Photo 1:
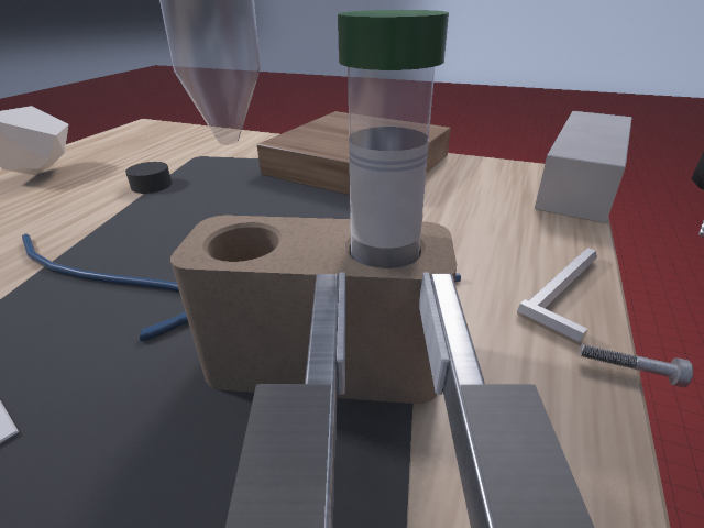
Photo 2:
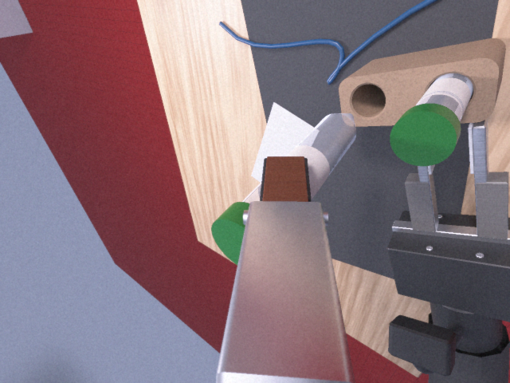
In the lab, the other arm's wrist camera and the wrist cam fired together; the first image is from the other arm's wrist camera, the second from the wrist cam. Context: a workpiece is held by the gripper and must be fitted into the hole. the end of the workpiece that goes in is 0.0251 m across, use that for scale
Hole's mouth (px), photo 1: (243, 240)
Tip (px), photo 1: (228, 141)
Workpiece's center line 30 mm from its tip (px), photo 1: (214, 41)
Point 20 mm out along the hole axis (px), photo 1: (234, 191)
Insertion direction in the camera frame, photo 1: [0.01, 0.84, 0.55]
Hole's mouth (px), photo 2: (367, 101)
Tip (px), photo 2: (349, 117)
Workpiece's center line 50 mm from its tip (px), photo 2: (320, 151)
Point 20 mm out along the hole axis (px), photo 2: (357, 110)
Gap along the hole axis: 37.4 mm
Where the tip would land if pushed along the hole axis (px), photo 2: (368, 100)
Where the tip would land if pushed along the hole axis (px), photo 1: (245, 239)
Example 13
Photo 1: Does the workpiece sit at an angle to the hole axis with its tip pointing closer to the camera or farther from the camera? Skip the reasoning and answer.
Farther
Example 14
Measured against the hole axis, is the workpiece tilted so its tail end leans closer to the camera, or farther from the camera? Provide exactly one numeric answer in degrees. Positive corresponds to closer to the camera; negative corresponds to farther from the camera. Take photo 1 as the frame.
4
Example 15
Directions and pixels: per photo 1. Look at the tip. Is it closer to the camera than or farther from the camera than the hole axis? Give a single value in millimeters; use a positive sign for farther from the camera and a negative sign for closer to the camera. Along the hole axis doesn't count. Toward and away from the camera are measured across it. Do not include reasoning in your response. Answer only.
0.9
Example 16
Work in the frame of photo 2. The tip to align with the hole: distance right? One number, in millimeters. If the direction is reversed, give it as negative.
-0.2
